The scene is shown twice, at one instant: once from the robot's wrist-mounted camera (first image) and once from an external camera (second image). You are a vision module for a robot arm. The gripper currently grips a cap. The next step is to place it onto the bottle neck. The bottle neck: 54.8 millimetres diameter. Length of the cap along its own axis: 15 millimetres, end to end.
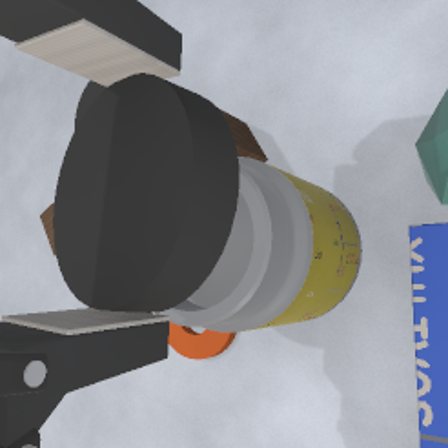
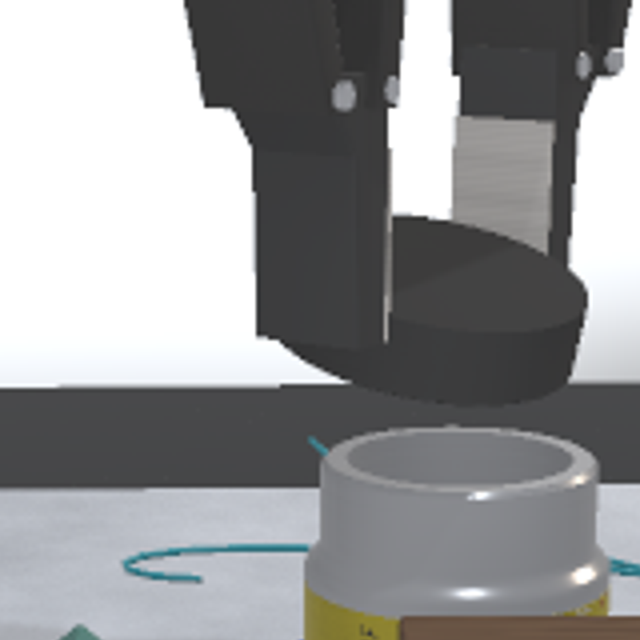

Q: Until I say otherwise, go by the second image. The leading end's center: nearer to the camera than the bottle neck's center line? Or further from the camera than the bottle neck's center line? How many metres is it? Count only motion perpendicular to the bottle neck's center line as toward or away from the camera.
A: nearer, 0.005 m
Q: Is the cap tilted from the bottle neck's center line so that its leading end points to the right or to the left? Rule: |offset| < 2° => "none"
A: left
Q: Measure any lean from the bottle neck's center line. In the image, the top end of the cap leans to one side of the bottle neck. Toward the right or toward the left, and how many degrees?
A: Toward the right, 10°
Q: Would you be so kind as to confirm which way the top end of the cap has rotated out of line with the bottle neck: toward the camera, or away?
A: Toward
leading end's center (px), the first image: [154, 201]
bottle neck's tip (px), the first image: [187, 239]
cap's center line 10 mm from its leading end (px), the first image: [124, 194]
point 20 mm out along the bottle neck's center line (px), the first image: [148, 234]
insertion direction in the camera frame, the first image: [0.64, 0.06, 0.77]
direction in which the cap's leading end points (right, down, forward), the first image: [0.79, 0.13, 0.60]
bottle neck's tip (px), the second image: [459, 457]
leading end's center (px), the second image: [419, 341]
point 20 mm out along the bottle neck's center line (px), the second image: [462, 357]
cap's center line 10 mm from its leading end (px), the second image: [429, 292]
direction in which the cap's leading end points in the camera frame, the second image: [-0.15, 0.84, 0.51]
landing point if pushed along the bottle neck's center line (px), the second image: [417, 463]
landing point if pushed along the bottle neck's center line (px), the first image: [201, 211]
